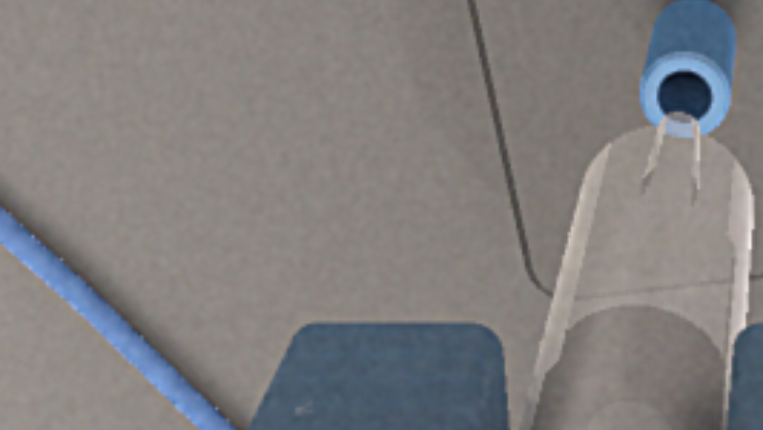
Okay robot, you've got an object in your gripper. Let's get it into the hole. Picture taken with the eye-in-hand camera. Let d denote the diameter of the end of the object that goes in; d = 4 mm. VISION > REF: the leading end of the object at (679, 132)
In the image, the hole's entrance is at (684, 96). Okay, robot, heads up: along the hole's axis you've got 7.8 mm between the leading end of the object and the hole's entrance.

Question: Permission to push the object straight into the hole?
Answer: Yes. It's lined up and straight, so push it straight in.
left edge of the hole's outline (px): (657, 91)
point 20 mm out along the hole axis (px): (668, 194)
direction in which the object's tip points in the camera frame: [-0.01, -0.48, 0.88]
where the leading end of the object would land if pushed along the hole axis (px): (684, 96)
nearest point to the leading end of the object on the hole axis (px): (679, 132)
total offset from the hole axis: 0.000 m
